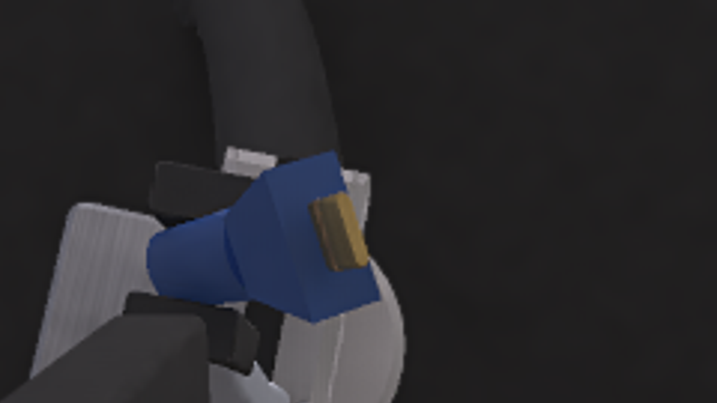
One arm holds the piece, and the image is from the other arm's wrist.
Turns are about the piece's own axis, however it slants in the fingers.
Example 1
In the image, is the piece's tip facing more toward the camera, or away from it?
toward
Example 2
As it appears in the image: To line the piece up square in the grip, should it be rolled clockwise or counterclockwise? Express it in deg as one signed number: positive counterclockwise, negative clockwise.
-31
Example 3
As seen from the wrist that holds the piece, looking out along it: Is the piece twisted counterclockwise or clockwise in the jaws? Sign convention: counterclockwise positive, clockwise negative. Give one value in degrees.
-31
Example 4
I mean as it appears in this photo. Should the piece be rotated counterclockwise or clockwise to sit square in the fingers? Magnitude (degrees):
clockwise, 31°
